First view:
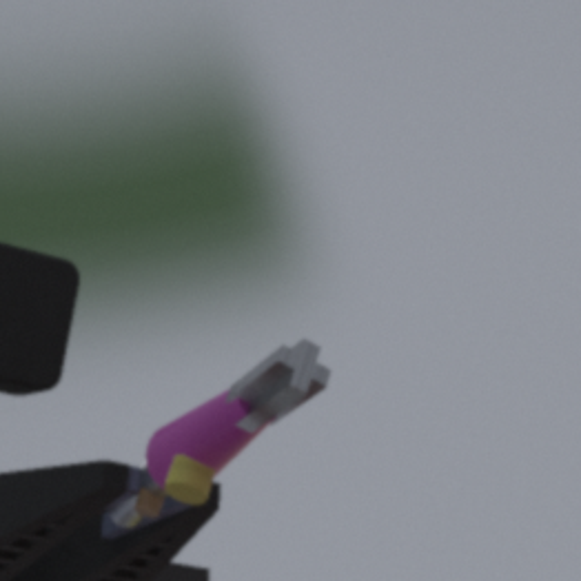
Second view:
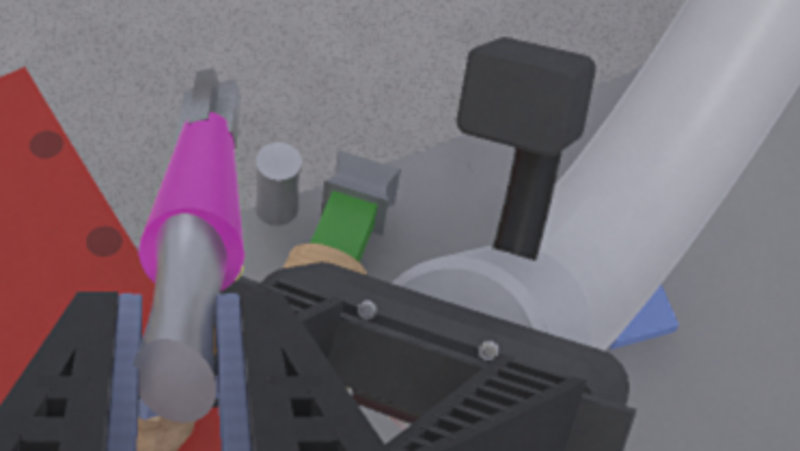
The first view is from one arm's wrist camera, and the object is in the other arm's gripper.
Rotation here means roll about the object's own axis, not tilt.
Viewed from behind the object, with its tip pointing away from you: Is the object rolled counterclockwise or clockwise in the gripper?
Counterclockwise

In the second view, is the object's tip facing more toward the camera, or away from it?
Away
